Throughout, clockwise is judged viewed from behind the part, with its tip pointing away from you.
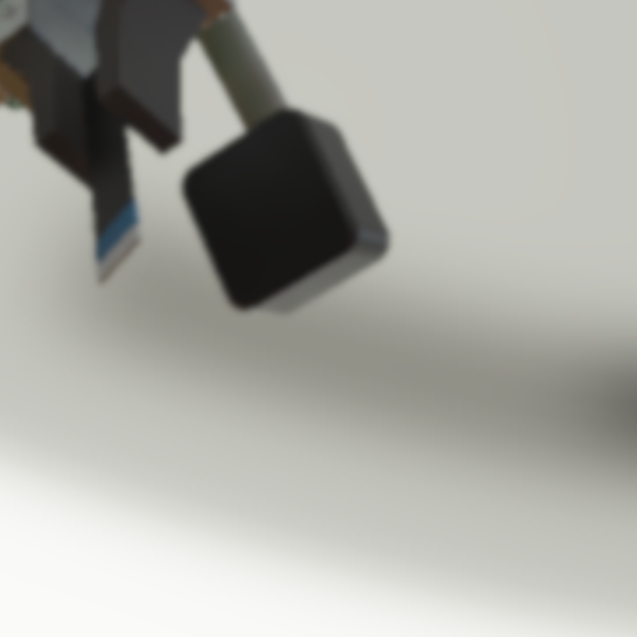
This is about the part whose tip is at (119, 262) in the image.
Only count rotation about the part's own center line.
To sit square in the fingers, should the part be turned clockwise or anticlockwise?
anticlockwise
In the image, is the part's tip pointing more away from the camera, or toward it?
toward
